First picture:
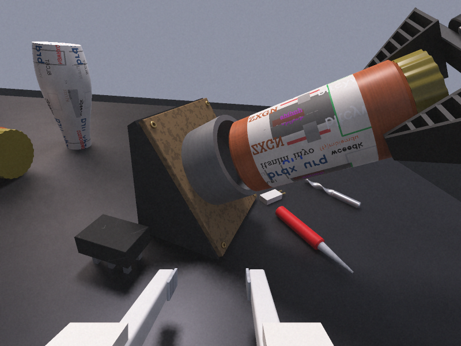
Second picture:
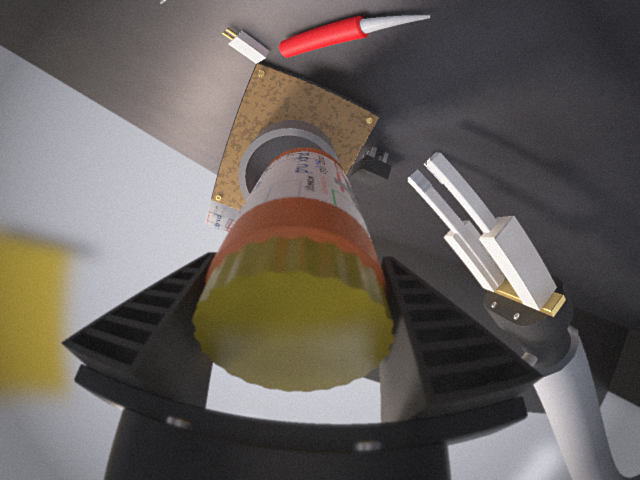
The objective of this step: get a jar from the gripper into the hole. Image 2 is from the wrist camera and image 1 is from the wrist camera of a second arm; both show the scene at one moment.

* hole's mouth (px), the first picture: (240, 154)
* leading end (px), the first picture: (246, 156)
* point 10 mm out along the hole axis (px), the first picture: (251, 149)
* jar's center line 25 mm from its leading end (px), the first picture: (279, 145)
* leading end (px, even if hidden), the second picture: (304, 189)
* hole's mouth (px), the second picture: (289, 179)
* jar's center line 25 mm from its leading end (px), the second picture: (303, 206)
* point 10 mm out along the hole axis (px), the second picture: (288, 185)
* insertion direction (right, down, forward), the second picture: [-0.04, -0.59, 0.81]
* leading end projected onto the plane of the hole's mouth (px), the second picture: (305, 183)
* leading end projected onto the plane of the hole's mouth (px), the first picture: (236, 160)
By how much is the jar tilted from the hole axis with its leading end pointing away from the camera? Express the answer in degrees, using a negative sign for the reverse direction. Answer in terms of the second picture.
+5
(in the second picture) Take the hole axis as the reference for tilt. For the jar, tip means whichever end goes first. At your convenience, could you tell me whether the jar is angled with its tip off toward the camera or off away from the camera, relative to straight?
Away
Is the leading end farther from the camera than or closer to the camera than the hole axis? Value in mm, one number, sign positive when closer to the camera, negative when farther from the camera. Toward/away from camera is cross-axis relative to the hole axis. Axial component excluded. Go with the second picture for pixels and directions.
-2
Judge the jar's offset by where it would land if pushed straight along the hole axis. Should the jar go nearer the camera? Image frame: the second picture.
Yes
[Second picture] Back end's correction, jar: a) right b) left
a
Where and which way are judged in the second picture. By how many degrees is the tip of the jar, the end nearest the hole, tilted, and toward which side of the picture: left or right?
2° to the right
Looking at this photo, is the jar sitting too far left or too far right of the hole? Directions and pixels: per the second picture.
It's sitting too far right.
